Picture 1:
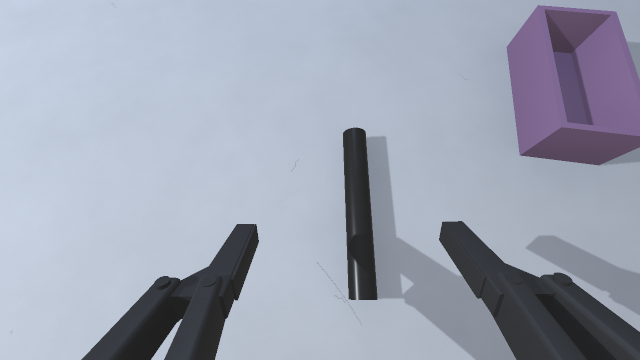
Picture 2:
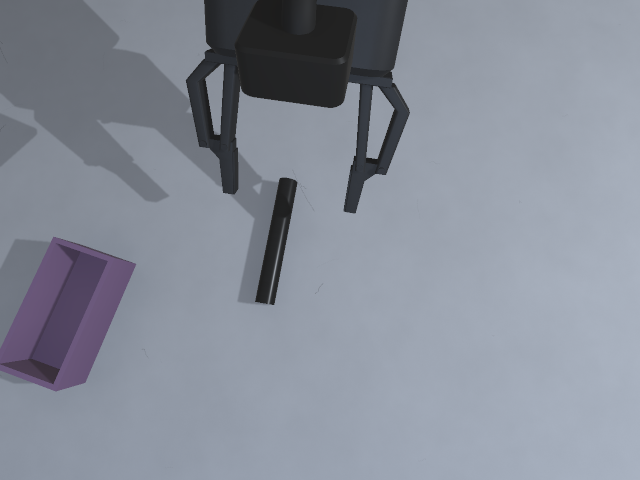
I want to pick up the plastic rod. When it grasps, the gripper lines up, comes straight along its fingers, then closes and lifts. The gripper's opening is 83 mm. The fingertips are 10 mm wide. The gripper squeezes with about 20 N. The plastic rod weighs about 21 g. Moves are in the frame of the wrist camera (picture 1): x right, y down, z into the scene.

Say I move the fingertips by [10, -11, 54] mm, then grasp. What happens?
It's held firmly, and lifts cleanly.
